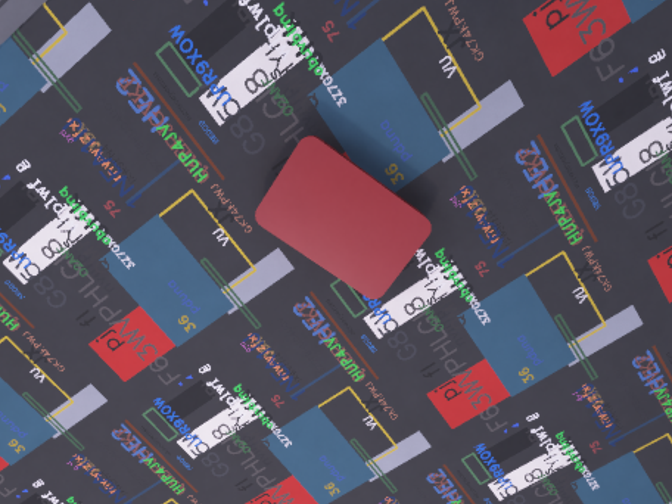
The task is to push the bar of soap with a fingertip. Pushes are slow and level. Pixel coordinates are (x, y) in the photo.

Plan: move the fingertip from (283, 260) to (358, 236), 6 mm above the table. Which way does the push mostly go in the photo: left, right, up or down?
right

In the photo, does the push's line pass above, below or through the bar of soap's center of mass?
Below it

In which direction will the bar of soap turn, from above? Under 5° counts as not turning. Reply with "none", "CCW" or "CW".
CCW
